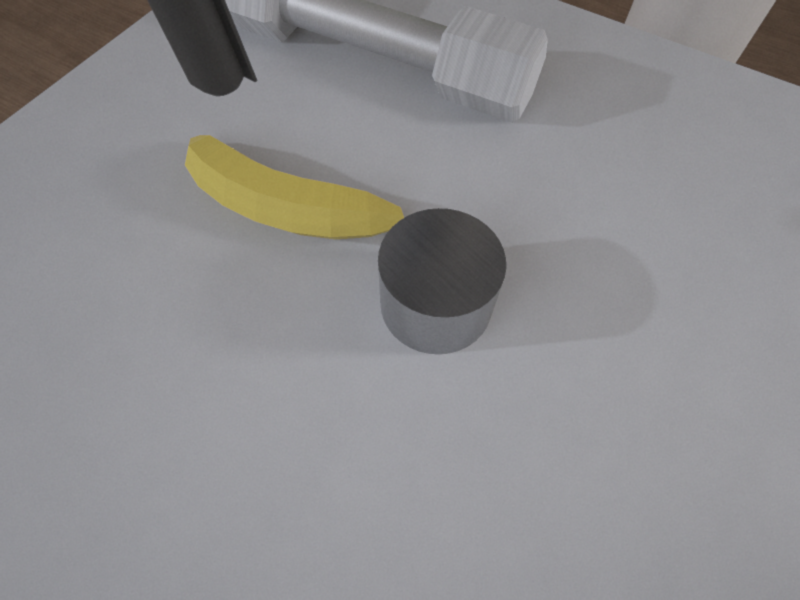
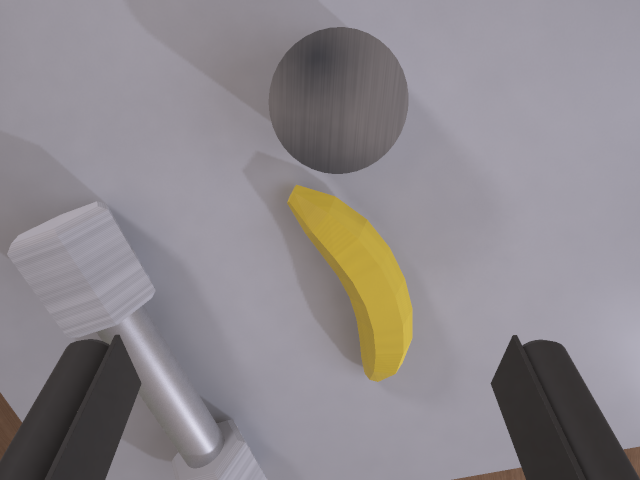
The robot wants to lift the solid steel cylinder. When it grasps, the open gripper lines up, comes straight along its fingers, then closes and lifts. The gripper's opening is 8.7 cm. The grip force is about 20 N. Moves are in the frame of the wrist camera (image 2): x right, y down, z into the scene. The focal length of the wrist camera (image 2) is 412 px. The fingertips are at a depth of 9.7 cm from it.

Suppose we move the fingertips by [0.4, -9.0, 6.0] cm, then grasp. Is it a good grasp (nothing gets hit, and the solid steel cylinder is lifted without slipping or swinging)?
Yes
